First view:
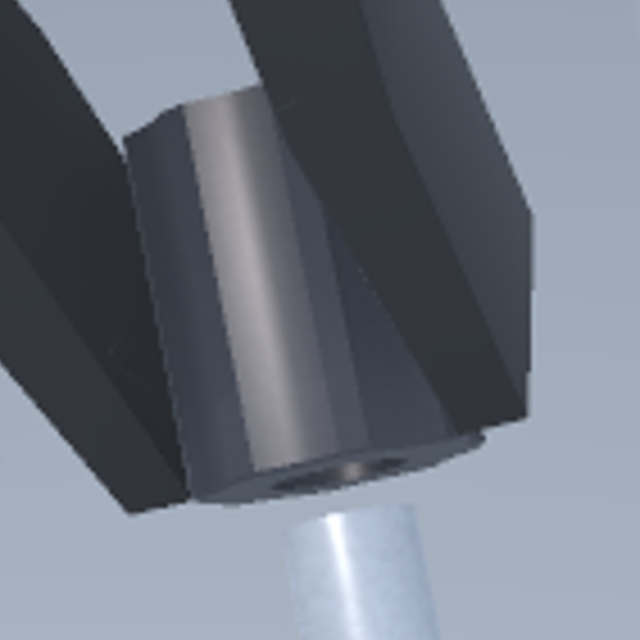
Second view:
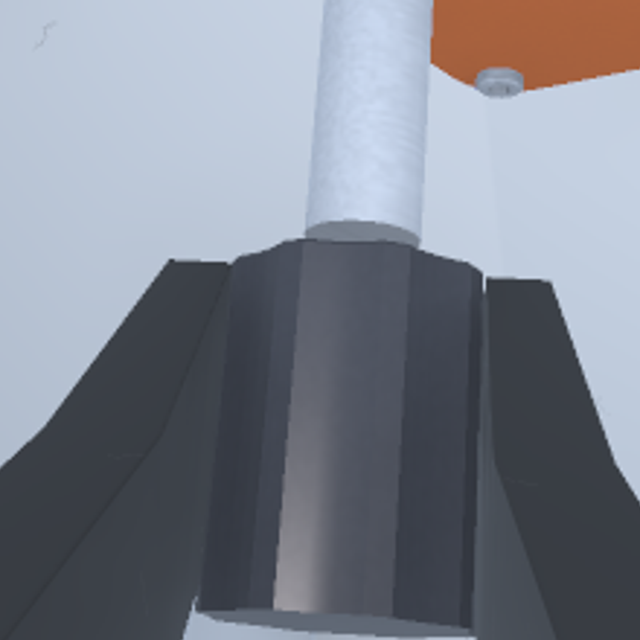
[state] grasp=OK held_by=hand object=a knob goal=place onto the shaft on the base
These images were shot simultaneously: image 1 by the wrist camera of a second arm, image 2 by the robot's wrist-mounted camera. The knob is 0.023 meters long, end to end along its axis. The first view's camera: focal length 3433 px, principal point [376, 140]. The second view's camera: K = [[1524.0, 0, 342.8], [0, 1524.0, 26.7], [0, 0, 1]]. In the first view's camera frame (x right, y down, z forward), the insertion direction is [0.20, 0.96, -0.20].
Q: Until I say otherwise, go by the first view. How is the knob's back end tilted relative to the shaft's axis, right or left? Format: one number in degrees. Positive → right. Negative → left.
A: -0.1
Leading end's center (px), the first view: [339, 474]
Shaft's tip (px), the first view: [347, 518]
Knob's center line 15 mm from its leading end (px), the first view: [292, 241]
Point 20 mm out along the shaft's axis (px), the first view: [285, 208]
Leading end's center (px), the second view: [359, 276]
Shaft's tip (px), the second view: [362, 238]
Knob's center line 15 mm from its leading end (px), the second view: [345, 491]
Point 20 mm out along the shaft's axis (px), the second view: [343, 525]
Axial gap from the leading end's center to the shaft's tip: 3 mm
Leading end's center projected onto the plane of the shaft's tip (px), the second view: [362, 238]
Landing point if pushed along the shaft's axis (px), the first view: [348, 518]
